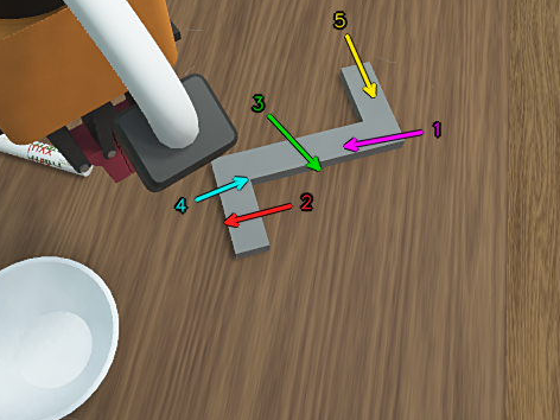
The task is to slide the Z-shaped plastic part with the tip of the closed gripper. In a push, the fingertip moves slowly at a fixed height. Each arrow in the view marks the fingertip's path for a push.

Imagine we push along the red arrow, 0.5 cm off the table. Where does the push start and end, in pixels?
From (290, 205) to (226, 222)

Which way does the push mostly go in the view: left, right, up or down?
left

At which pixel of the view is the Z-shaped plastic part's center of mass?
(307, 153)

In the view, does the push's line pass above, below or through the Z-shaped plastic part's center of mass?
Below it

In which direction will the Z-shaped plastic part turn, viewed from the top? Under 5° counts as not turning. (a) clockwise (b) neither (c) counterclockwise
a
